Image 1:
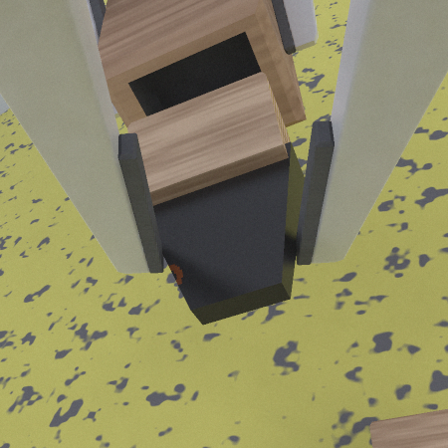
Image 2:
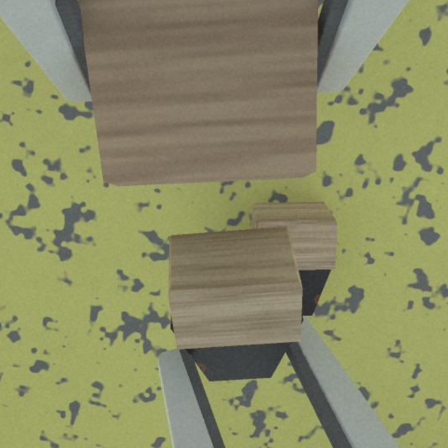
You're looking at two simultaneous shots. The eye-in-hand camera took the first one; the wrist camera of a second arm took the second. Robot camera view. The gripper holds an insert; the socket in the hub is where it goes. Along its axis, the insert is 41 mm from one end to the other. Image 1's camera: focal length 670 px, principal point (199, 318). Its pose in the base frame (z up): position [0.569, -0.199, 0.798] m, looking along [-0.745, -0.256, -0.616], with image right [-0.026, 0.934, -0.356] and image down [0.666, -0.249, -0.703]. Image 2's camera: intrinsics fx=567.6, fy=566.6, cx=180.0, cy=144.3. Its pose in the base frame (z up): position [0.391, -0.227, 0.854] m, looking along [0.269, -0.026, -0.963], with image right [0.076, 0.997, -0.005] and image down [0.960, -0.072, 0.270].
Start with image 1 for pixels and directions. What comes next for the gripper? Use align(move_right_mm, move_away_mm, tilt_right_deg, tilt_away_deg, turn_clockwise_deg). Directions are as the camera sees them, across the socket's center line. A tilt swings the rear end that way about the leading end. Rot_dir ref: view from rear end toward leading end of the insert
align(-1.5, 4.3, -6, -12, -2)

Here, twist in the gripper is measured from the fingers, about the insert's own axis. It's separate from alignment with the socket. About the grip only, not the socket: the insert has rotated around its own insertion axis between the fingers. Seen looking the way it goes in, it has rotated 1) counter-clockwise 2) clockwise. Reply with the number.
1
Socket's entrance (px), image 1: (201, 92)
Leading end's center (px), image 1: (209, 127)
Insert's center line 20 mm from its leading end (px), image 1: (223, 206)
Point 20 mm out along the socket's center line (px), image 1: (202, 142)
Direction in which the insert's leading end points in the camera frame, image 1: [-0.12, -0.85, 0.51]
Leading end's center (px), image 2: (231, 257)
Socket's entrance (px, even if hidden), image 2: (211, 158)
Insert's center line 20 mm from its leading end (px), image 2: (235, 317)
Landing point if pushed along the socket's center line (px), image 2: (226, 164)
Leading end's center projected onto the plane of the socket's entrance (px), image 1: (207, 73)
